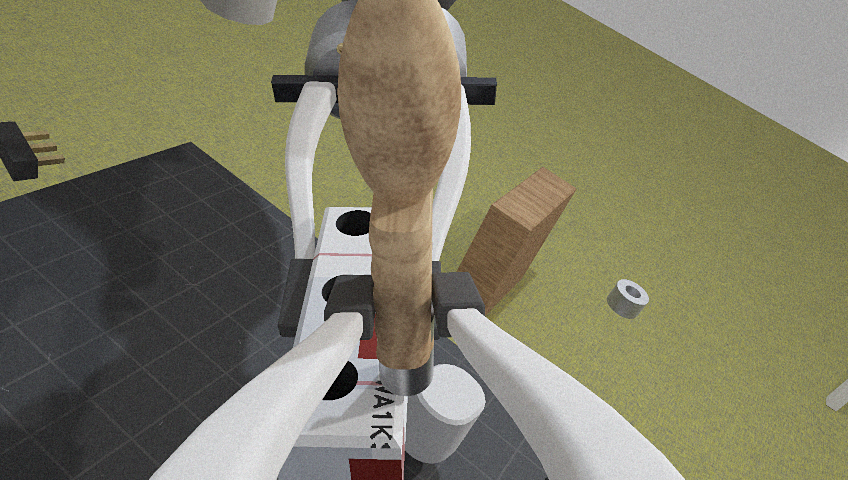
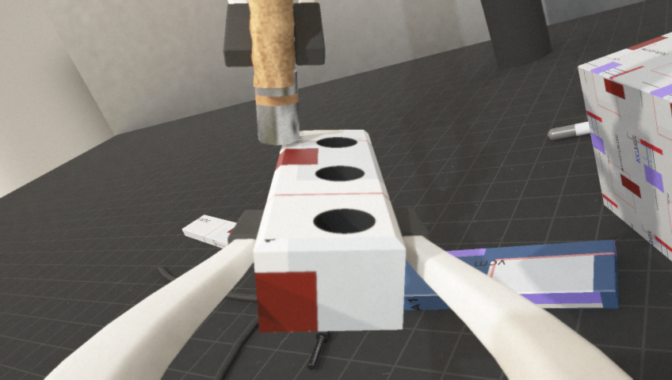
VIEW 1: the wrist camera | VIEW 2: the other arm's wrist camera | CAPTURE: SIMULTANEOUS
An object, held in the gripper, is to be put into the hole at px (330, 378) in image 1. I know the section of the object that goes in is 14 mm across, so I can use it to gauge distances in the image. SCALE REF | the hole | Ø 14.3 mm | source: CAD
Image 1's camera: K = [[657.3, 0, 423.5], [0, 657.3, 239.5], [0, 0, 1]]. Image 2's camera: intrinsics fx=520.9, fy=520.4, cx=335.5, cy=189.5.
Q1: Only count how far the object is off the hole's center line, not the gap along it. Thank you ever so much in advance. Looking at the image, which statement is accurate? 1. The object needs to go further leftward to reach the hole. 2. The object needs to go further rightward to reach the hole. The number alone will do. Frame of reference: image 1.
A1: 1
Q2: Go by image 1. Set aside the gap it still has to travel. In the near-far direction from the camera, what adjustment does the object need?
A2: Move it farther from the camera.
